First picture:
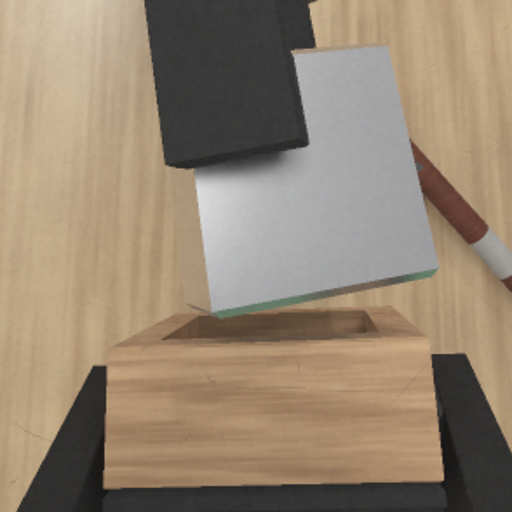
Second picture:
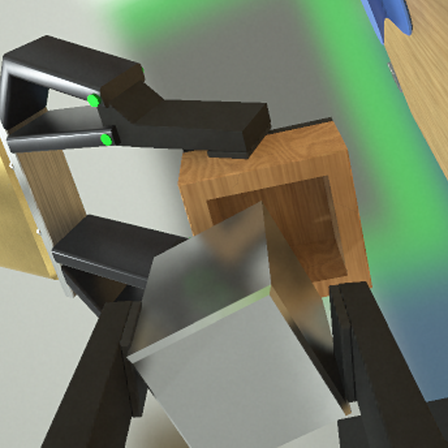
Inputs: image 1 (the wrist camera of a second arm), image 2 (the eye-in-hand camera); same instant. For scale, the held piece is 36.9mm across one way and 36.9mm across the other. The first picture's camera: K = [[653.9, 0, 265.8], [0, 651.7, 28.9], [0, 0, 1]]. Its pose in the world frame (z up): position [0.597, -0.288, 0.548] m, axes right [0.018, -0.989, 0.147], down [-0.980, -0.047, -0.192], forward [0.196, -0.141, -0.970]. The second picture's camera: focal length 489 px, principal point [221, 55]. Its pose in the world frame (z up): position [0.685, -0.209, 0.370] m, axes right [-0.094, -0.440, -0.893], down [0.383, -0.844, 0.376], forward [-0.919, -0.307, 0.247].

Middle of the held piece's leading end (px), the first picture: [300, 294]
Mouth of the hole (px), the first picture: [275, 322]
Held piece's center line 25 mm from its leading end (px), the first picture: [276, 154]
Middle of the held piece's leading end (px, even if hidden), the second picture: [238, 276]
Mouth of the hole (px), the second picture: [278, 239]
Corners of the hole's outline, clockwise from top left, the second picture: [205, 200], [328, 175], [347, 275], [233, 297]
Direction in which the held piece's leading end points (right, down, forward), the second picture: [0.03, -0.18, 0.98]
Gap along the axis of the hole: 6.1 mm
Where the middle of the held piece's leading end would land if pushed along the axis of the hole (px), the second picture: [237, 262]
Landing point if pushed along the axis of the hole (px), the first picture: [302, 331]
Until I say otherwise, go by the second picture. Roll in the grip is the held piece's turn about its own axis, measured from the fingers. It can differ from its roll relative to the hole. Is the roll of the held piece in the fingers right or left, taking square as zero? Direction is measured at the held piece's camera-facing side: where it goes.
Left
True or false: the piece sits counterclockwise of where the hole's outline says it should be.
True.
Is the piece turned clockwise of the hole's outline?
No.
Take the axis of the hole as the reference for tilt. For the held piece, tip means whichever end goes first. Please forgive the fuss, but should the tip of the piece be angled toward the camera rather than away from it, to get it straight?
Yes
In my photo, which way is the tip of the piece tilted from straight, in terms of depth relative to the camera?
Away from the camera
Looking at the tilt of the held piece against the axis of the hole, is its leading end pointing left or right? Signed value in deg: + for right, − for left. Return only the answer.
1
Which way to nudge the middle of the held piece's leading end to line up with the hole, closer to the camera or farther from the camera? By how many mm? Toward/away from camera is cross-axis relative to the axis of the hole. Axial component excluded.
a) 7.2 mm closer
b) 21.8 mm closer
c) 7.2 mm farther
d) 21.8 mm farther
a
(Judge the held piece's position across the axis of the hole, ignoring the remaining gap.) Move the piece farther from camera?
No
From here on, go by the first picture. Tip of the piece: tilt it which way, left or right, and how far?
7° to the left
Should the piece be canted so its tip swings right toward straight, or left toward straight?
Left
